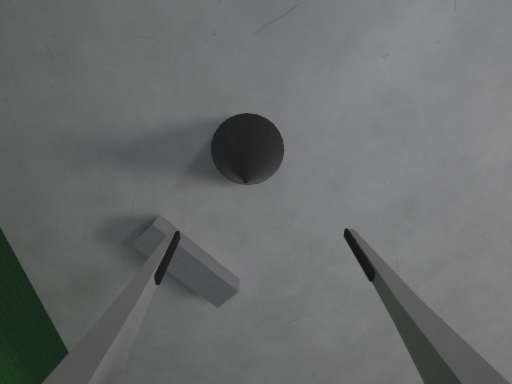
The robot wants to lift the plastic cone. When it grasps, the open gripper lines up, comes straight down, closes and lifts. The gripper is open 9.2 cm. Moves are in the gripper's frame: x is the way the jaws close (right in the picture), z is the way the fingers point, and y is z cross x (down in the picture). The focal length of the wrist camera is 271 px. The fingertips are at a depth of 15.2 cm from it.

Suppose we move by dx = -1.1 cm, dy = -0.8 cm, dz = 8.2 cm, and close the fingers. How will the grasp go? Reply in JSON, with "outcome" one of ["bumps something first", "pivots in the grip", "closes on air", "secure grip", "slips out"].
{"outcome": "secure grip"}

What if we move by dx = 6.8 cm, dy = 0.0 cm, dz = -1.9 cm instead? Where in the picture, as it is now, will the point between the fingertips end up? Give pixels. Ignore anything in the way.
(399, 251)

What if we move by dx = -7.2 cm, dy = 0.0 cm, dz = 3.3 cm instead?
(153, 208)

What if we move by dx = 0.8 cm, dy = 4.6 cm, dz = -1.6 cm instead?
(276, 316)

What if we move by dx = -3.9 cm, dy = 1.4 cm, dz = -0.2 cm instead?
(193, 257)
